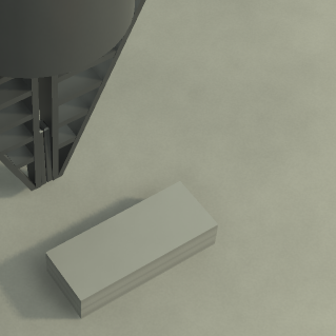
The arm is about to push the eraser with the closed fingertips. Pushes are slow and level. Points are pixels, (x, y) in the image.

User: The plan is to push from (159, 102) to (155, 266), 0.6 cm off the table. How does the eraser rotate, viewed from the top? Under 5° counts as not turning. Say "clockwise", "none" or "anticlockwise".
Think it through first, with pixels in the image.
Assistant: In the image, it goes mostly down.
The center of mass is at (132, 248).
The push's line passes right of the center of mass.
Pushing down, right of the center of mass, turns it clockwise.
Answer: clockwise
